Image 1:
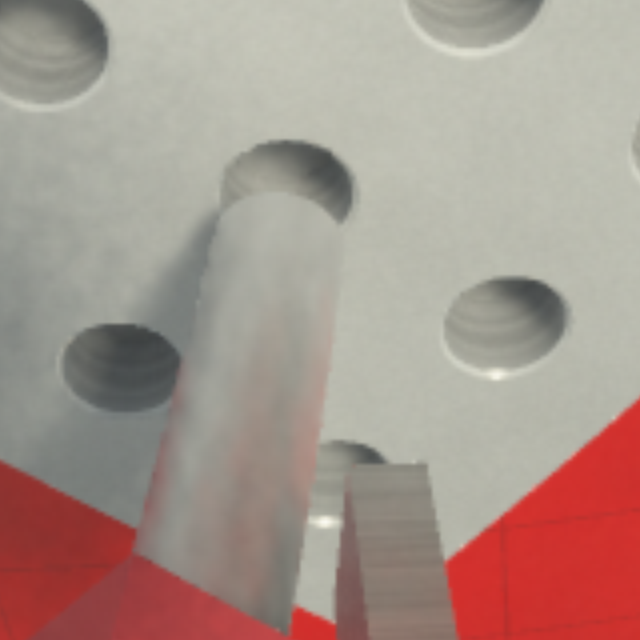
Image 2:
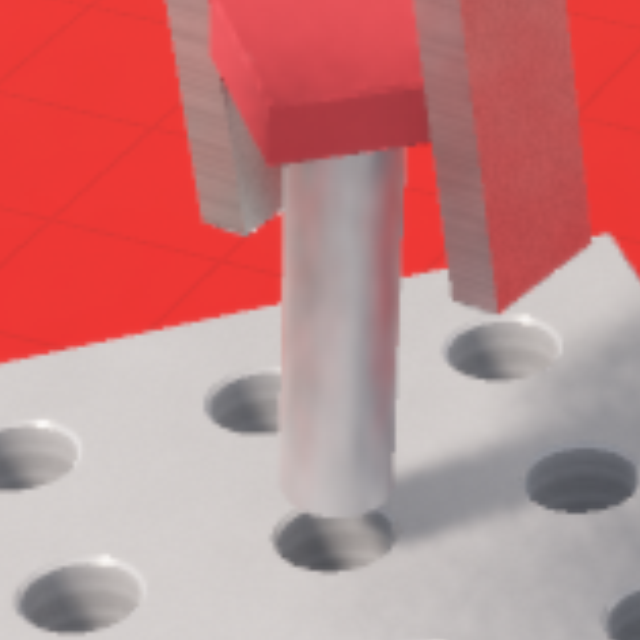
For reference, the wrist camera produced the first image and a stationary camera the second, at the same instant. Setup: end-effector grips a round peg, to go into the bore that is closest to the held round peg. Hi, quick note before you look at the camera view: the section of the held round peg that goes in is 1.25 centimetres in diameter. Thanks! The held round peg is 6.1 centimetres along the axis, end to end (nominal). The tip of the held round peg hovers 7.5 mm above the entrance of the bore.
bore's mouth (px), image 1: x=286, y=199
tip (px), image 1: x=279, y=245
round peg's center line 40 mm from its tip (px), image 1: x=214, y=568
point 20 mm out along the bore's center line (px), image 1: x=288, y=333
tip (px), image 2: x=336, y=482
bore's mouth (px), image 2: x=336, y=534
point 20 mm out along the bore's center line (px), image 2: x=321, y=387
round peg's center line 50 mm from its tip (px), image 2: x=346, y=112
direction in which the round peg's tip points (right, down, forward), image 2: [-0.15, 0.77, 0.62]
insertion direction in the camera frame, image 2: [-0.04, 0.81, 0.58]
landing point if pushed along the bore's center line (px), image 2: x=341, y=536
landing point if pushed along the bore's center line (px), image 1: x=278, y=198
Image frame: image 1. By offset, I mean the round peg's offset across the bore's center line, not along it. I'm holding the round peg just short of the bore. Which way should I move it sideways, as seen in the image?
Right.
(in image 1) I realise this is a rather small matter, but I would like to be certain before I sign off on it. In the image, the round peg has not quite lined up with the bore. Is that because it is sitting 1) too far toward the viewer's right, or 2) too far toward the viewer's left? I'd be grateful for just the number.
2
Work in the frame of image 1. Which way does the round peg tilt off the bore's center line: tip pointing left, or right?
right
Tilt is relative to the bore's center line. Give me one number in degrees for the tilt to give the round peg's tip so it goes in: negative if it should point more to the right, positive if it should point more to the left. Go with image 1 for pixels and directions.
+7°
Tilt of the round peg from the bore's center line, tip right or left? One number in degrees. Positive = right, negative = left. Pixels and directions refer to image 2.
-5
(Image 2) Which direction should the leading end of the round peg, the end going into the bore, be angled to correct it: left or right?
right
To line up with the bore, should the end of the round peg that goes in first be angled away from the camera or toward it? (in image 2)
toward
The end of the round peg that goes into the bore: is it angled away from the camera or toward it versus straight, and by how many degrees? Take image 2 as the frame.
Away from the camera, 4°
